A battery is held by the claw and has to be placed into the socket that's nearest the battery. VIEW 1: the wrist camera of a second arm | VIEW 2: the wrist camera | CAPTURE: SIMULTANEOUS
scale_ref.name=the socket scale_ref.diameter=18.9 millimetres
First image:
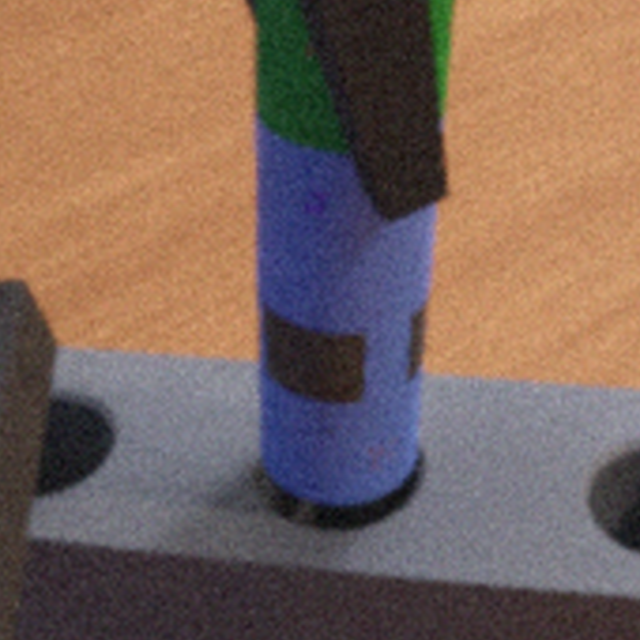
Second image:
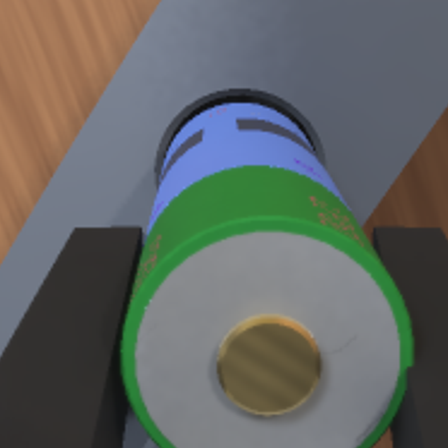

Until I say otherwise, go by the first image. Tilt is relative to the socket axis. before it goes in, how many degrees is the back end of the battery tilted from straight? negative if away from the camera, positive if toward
+2°
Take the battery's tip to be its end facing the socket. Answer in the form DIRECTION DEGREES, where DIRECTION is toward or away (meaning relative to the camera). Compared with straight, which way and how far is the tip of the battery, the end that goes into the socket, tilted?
away 2
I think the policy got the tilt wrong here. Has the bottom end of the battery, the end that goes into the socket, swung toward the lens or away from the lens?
away
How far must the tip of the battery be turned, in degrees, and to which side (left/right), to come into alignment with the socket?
5 degrees, right
